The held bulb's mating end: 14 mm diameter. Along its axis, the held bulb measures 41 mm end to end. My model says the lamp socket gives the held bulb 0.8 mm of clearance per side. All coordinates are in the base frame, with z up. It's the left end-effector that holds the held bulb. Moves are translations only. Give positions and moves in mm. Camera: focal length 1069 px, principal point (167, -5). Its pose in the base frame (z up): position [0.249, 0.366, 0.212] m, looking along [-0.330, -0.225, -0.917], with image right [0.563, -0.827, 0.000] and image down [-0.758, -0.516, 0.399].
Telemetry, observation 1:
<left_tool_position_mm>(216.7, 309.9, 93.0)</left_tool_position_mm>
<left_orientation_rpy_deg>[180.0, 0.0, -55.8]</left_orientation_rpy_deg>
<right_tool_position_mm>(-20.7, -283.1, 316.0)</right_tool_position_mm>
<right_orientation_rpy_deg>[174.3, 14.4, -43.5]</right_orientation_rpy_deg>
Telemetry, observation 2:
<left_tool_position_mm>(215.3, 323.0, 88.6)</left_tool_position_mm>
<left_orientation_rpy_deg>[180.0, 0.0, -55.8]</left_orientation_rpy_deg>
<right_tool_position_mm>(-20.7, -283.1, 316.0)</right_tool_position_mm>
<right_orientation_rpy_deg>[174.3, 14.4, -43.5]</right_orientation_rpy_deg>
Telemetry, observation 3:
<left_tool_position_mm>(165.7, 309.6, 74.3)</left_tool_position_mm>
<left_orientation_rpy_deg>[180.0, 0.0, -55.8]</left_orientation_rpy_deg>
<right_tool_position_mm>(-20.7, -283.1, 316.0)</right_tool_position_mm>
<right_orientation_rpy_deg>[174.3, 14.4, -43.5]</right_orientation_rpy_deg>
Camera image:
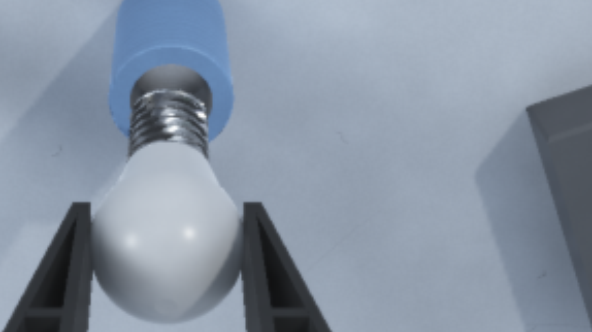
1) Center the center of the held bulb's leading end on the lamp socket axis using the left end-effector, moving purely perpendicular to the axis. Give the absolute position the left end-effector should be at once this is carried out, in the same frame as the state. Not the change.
(163.4, 307.5, 74.3)
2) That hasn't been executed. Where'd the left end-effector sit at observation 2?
(215.3, 323.0, 88.6)
